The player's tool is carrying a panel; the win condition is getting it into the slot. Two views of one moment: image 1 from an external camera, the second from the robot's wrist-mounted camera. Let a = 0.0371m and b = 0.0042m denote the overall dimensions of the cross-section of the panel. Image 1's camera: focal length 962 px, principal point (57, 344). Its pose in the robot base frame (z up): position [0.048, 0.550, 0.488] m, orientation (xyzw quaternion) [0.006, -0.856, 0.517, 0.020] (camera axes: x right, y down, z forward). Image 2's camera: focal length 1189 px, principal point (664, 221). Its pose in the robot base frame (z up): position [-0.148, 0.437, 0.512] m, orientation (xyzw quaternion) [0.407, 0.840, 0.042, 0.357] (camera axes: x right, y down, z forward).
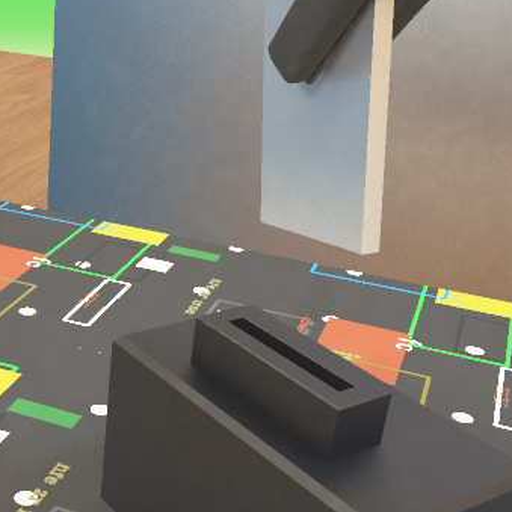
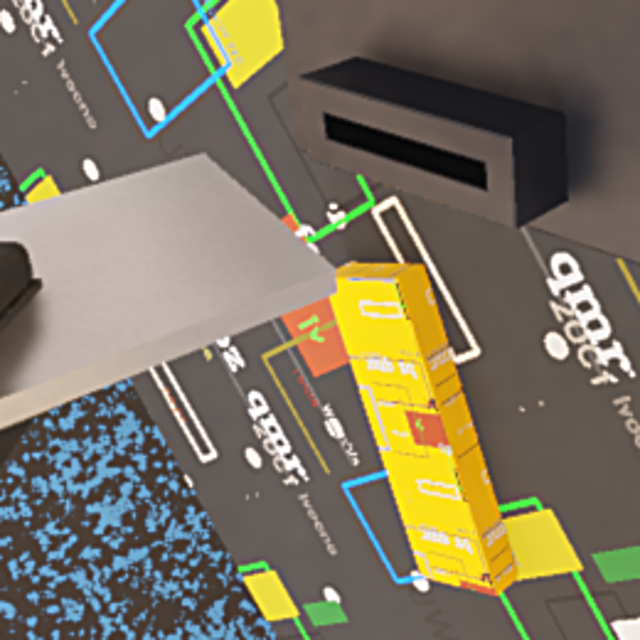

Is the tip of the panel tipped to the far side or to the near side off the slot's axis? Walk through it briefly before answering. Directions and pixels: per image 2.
Tip at (267, 219)
30 mm back along its center line: (58, 290)
If it were straight, that would be at (78, 303)
The difference has a component of 15.3 px to the far side
At about 3.31 px/mm, that's 15.3 / 3.31 = 4.6 mm
Its back end leans asin(4.6 / 30) = 9° that way, so its tip points to the near side
=> near side
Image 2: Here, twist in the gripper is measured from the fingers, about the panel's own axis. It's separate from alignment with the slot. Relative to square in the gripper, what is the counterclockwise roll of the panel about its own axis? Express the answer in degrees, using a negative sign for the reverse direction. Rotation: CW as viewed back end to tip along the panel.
-10
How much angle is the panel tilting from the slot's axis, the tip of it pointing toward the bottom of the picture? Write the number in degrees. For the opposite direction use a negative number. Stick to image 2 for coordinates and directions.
5
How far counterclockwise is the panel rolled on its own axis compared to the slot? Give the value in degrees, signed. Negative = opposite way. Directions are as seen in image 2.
-10
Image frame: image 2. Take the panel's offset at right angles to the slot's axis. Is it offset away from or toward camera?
Toward
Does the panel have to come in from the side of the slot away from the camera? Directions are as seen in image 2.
No
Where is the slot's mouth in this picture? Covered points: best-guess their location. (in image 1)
(287, 351)
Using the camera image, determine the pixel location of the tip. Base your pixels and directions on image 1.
(315, 236)
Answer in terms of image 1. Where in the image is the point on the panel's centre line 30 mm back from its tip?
(320, 93)
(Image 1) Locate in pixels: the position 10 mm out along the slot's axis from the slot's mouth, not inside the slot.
(294, 312)
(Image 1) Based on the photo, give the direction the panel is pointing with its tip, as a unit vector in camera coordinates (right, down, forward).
[0.05, 0.94, 0.33]
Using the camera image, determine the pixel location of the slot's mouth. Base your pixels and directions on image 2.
(401, 150)
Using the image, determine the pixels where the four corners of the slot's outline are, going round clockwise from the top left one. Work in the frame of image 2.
(321, 112), (485, 163), (487, 191), (325, 138)
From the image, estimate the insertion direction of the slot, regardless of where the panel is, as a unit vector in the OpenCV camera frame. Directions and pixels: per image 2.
[0.56, -0.36, 0.74]
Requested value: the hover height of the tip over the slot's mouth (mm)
29.4 mm
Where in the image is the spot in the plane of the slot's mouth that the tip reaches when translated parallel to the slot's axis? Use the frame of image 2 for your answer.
(411, 155)
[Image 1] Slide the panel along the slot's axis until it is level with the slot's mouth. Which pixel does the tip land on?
(294, 356)
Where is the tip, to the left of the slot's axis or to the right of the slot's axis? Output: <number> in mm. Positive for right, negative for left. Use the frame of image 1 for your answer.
1.6
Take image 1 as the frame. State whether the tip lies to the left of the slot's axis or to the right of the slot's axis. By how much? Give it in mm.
right, 1.6 mm
